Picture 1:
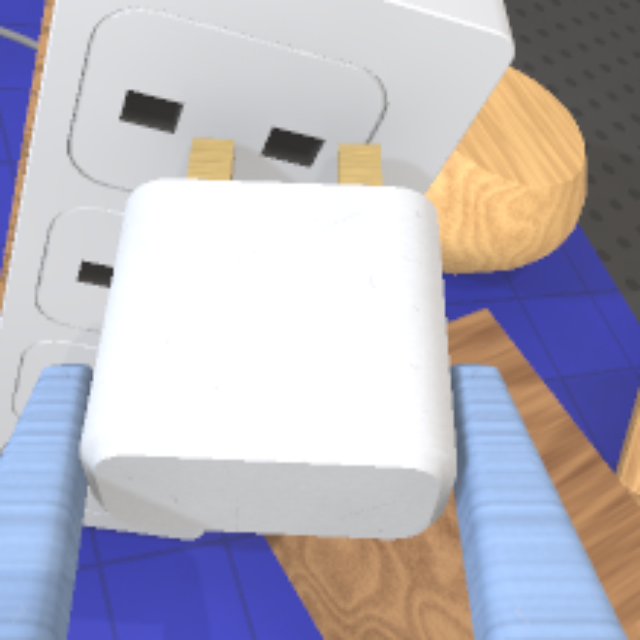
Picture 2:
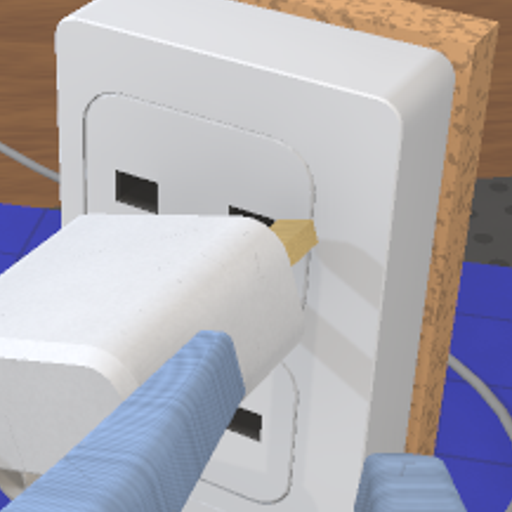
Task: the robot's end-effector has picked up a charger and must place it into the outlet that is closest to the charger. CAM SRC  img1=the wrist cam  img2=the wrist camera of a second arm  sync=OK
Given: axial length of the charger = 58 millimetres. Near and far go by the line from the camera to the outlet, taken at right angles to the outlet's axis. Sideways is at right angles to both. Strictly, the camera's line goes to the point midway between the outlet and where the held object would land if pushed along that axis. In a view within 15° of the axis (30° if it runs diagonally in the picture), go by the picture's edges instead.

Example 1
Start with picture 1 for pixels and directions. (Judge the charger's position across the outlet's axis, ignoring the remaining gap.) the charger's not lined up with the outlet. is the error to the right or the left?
to the right

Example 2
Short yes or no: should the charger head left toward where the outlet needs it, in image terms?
Yes

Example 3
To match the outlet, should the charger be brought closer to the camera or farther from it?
Closer

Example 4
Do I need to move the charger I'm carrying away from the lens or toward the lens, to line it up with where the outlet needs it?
I need to move it toward the lens.

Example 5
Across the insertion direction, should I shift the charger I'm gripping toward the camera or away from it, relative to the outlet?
I should shift it toward the camera.

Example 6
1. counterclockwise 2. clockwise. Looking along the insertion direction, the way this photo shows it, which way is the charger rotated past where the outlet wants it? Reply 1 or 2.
1

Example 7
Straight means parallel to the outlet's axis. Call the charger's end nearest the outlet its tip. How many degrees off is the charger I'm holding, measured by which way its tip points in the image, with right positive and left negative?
3°

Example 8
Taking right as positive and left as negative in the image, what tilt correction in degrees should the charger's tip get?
-3°

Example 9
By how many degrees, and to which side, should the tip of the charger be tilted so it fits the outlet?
3° to the left
